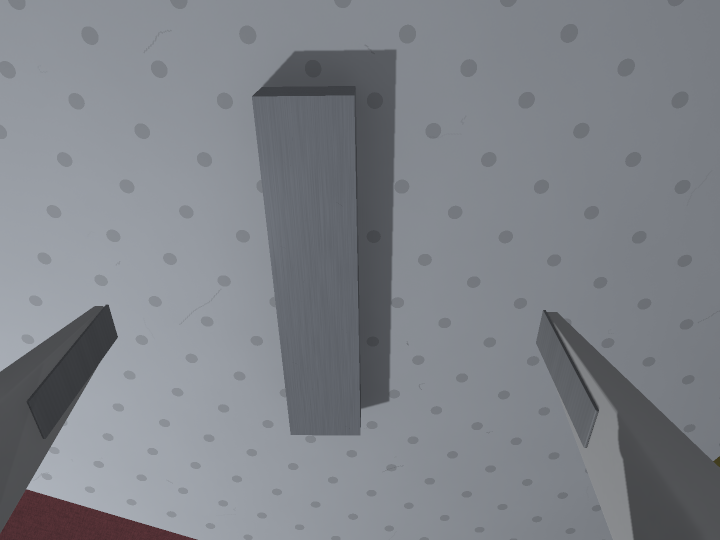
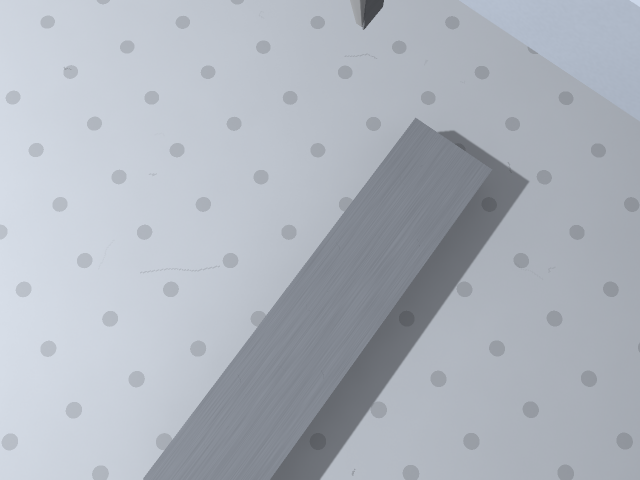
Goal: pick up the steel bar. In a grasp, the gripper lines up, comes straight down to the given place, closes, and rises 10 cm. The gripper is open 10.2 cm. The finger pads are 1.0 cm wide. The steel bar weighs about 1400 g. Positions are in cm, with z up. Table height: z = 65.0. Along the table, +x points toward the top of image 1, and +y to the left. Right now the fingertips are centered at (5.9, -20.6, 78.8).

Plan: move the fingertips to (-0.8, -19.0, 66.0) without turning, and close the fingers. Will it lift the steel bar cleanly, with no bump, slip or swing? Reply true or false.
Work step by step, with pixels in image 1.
Open fingertips: (222, 283) and (416, 285)
Their height above the table: 1.0 cm
Way in: clear.
The fingers overlap it by 1.2 cm from their tips.
Width at the pads: 4.1 cm
Once gripped, the pads press on it head-on.
Weight: about 1400 g
Center of mass: (318, 286), 0.1 cm horizontally from the middle of where it's gripped
The pads can hold that.
Answer: true
